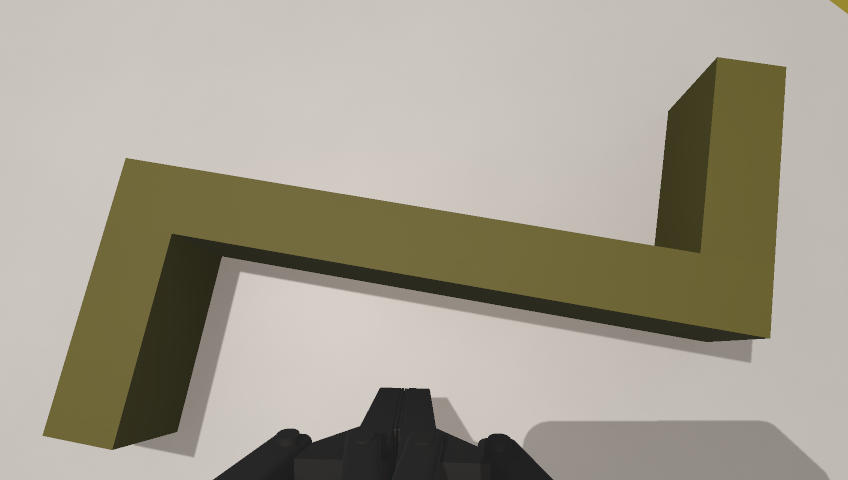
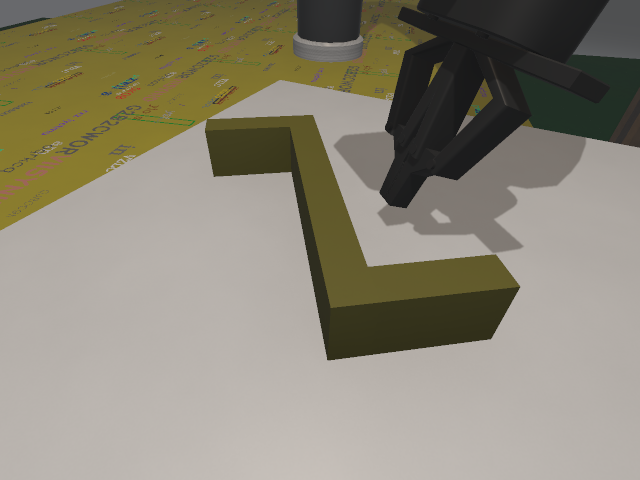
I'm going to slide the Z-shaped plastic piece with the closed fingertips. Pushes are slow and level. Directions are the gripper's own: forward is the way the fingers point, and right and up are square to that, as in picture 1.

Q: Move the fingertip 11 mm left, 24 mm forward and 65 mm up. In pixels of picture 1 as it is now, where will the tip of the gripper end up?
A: (372, 151)

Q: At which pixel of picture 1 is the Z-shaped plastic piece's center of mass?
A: (432, 255)

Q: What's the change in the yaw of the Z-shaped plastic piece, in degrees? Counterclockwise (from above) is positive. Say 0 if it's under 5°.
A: -20

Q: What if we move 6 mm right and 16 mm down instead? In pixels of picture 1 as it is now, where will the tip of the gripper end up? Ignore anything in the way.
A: (429, 470)
